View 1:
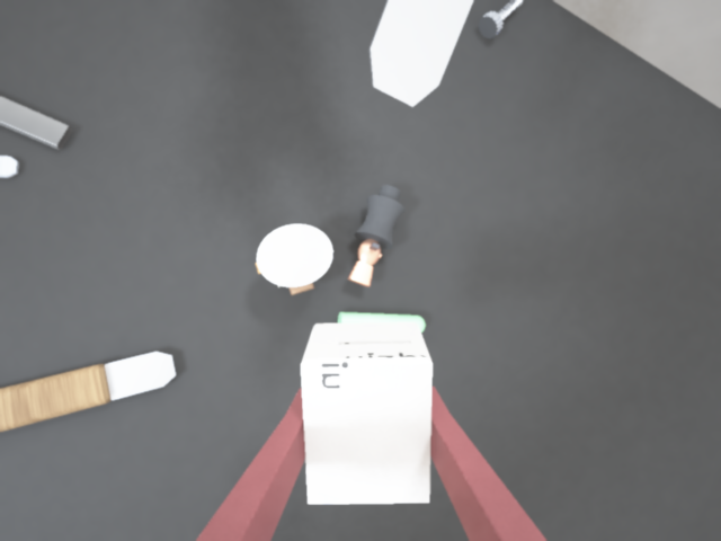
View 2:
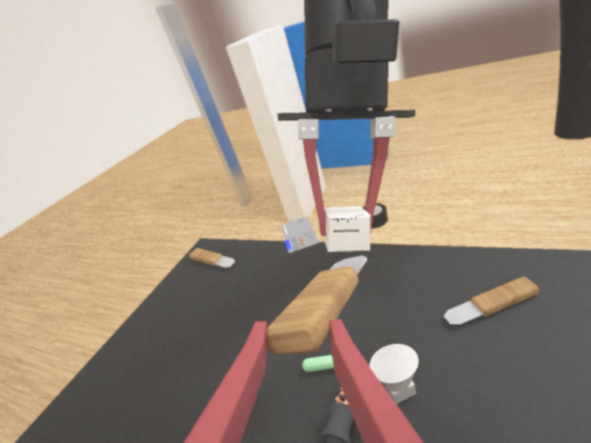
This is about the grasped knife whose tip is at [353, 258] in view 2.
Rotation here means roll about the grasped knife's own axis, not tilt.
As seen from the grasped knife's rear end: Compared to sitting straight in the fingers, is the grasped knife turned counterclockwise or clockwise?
Counterclockwise

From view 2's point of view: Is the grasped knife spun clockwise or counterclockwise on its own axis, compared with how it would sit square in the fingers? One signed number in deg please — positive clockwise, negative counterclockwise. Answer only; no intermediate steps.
-18

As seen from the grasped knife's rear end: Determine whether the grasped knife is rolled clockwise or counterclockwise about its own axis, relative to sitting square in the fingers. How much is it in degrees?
Counterclockwise, 18°

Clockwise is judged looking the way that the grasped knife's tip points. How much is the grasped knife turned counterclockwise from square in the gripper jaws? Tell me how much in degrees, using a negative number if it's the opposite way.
18
